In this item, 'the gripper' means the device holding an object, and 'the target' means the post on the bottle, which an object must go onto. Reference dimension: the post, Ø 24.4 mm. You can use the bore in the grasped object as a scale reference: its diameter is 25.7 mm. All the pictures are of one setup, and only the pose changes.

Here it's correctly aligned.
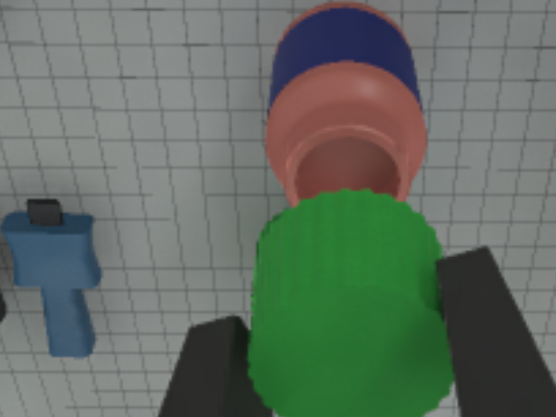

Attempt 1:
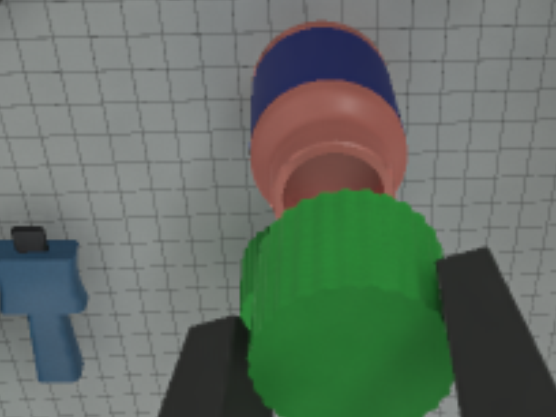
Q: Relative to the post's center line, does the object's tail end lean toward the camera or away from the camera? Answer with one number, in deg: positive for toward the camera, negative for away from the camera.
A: -1
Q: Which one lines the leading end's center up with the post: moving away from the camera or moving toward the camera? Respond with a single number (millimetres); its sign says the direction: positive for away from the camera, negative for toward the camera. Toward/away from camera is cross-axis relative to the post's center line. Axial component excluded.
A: +3.7
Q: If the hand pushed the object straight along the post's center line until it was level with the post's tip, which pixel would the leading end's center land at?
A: (339, 181)

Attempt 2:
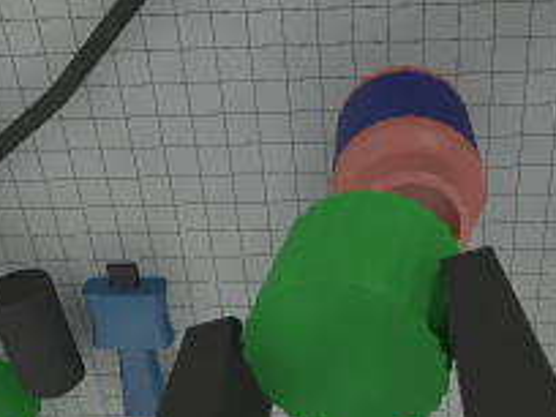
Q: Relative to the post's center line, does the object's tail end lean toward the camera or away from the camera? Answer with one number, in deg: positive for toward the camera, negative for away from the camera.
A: -4
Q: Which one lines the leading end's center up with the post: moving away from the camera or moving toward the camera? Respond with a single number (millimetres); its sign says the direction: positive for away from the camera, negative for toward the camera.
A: +8.1
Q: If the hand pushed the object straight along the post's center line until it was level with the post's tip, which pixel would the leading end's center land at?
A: (373, 193)

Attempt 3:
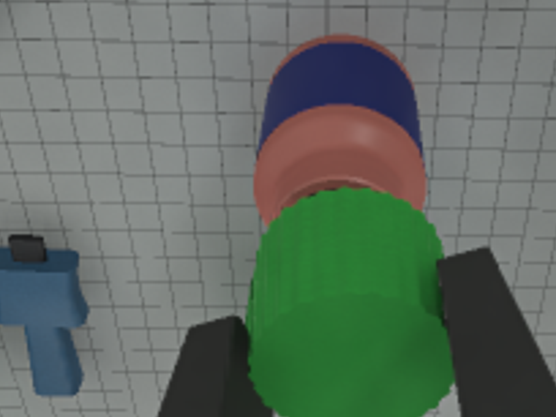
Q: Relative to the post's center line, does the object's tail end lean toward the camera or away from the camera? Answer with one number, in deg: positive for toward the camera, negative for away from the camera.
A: -4
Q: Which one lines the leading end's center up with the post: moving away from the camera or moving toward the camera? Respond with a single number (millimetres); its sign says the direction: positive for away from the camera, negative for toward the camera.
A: +1.8
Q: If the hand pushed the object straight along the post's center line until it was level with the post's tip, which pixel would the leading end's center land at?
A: (350, 228)

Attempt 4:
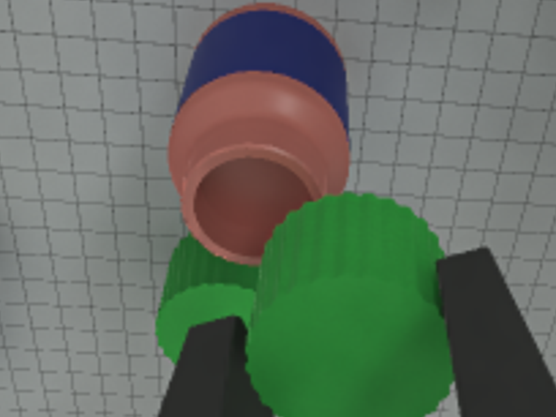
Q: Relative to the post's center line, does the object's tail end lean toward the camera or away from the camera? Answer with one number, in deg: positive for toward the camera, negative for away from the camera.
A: +5
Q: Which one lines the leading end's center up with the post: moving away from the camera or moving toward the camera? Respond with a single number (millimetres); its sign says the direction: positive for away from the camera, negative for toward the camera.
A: -7.0
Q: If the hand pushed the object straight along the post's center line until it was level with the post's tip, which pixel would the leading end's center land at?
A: (352, 247)

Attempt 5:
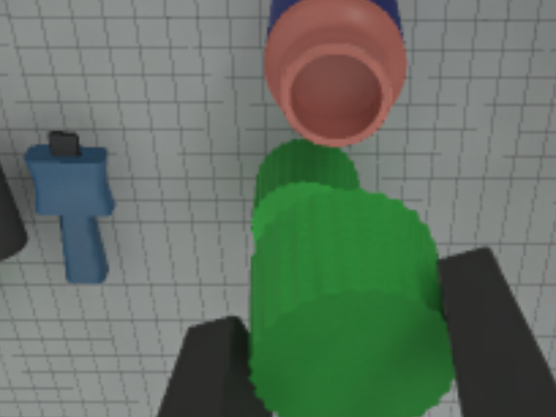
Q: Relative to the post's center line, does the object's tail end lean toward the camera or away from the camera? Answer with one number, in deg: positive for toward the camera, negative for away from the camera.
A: -2
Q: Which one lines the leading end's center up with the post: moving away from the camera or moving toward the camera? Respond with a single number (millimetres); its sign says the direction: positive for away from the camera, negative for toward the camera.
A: -1.8
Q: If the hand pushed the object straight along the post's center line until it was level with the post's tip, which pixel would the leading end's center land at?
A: (339, 105)

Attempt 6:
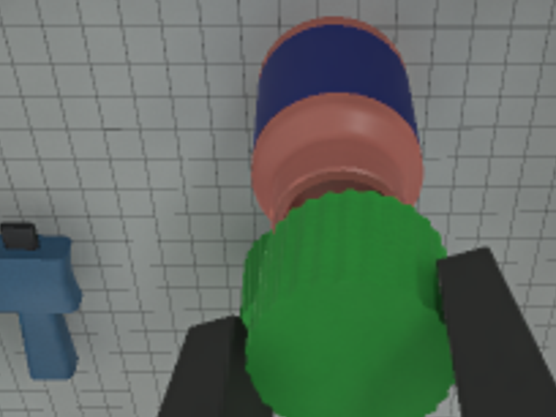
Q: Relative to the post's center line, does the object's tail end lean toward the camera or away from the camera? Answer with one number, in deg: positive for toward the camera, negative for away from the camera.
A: +5
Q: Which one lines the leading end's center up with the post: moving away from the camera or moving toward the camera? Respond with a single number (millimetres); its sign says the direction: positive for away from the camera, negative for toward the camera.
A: +0.3
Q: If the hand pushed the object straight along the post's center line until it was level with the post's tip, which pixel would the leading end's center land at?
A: (352, 224)

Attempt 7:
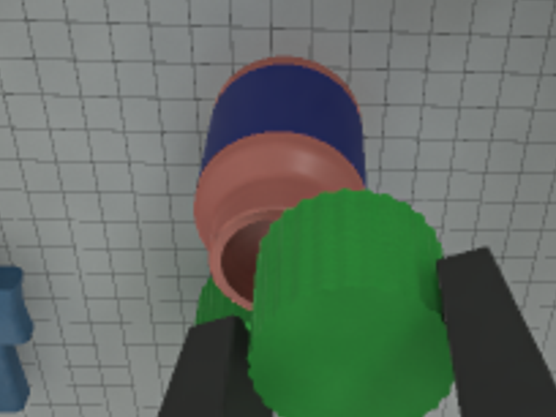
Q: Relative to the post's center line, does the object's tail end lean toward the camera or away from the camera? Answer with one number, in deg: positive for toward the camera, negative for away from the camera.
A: 0
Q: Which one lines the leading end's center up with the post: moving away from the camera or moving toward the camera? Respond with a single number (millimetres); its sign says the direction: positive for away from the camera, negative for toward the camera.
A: +5.1
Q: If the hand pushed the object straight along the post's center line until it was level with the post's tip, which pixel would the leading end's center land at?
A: (349, 243)
